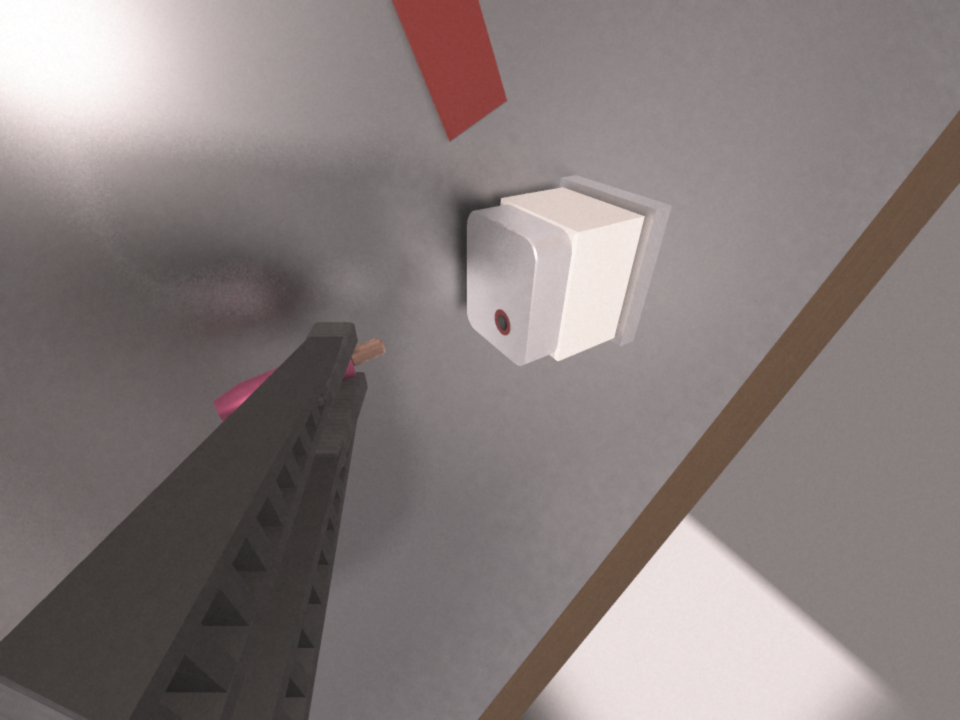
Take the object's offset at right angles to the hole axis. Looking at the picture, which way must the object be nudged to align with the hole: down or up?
Down
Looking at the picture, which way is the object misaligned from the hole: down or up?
Up
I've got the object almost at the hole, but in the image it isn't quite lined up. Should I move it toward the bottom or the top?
bottom
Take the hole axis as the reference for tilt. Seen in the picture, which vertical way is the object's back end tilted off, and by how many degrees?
Down, 5°
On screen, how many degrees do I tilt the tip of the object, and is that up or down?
5°, down
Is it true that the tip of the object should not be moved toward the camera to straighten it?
Yes
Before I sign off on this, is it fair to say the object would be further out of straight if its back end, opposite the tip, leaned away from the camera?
Yes
